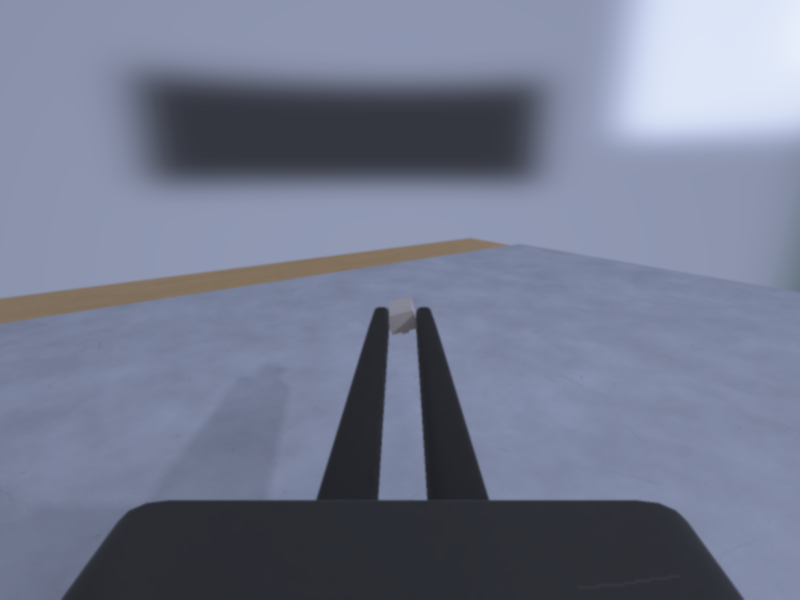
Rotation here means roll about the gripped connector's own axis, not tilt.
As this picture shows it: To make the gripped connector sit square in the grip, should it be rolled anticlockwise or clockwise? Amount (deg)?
15° clockwise
